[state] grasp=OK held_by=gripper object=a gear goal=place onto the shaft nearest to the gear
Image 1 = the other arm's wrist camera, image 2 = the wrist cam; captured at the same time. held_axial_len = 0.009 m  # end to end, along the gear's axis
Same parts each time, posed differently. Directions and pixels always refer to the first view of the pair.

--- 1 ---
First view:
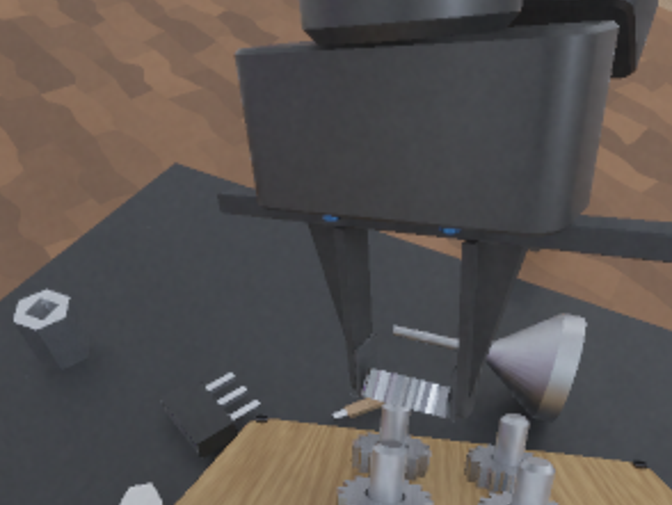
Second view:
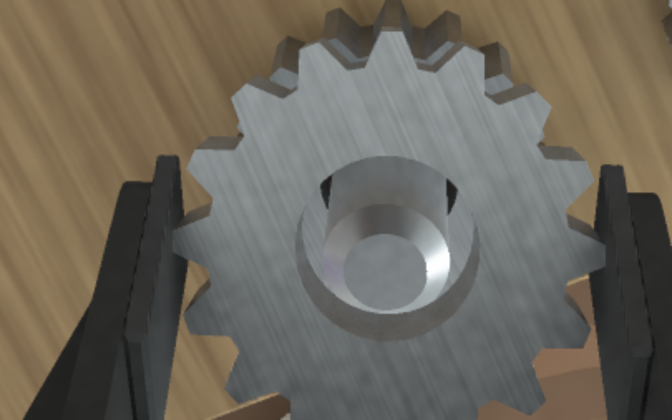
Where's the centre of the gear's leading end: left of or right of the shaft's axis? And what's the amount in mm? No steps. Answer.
right, 4.2 mm
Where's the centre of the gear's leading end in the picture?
[408, 407]

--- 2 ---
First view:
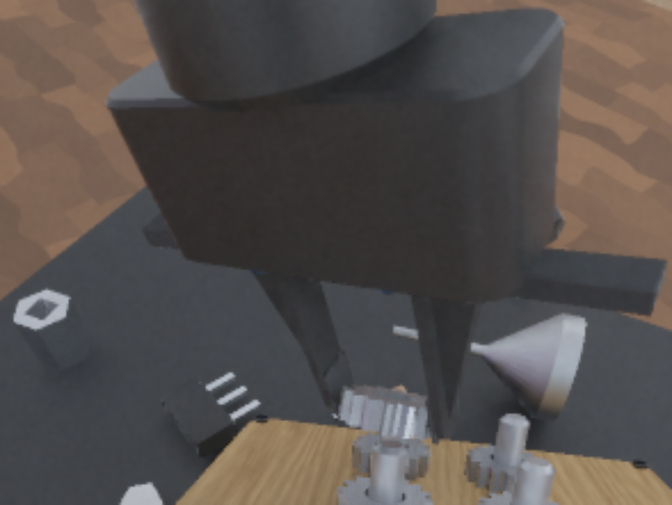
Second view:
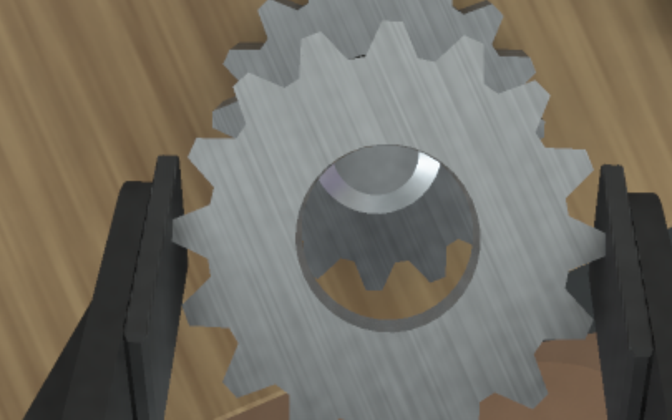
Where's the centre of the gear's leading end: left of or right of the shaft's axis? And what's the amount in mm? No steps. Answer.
left, 1.3 mm
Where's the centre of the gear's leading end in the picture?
[389, 425]
